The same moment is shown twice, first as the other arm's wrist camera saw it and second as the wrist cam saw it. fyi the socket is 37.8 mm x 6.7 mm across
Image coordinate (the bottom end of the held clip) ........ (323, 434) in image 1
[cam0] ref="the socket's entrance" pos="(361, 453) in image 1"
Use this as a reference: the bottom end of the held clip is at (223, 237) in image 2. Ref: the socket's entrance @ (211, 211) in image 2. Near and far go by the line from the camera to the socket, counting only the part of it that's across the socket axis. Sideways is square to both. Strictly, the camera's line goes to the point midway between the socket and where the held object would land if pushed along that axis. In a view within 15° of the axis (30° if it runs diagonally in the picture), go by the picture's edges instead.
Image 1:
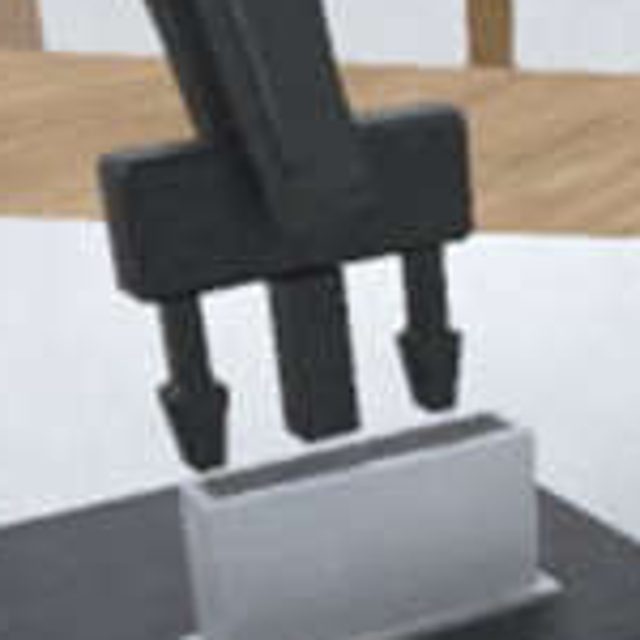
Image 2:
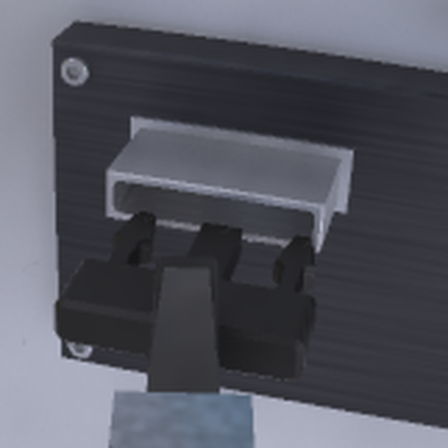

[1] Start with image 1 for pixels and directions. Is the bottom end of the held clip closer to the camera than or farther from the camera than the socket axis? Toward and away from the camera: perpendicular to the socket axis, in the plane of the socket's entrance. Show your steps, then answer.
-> Image 1: leading end at (323, 434), socket at (361, 453)
Image 2: leading end at (223, 237), socket at (211, 211)
Let g be the gap along the axis, d the offset away from image 1's camera, and s the offset to the right in image 1
s ≈ -4.1 mm
In image 1 it looks 2.5 mm out along the axis: 0.94 g + 0.35 d = 2.5
In image 2 it looks 3.0 mm out along the axis: 0.52 g + 0.85 d - 0.02 s = 3.0
Solving: g = 1.8 mm, d = 2.3 mm
Final answer: Farther

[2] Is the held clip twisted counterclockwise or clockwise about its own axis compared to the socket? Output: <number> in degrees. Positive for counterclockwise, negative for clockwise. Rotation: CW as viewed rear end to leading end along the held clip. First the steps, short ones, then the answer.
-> Across its leading end, its midline runs from (188, 468) to (448, 402)
Matched to the socket, that would run from (188, 468) to (448, 402)
So it's rolled about 0°
Final answer: 0

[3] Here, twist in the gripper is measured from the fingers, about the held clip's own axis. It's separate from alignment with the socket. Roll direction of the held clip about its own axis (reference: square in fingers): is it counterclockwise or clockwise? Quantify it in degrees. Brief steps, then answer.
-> Across its leading end, its midline runs from (188, 468) to (448, 402)
Square in the fingers, that would run from (188, 468) to (448, 402)
So it's rolled about 0°
Final answer: 0°
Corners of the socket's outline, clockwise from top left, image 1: (194, 481), (488, 411), (517, 427), (217, 500)
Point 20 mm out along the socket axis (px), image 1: (346, 281)
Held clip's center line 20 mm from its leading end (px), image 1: (303, 261)
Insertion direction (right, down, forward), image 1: [0.03, 0.89, 0.46]
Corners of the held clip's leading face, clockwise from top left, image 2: (136, 210), (313, 237), (310, 264), (136, 236)
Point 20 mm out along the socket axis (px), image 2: (181, 266)
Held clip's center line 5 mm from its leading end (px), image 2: (216, 250)
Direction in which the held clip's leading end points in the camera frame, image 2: [0.16, -0.53, 0.83]
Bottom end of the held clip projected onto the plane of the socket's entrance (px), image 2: (225, 232)
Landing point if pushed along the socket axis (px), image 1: (325, 448)
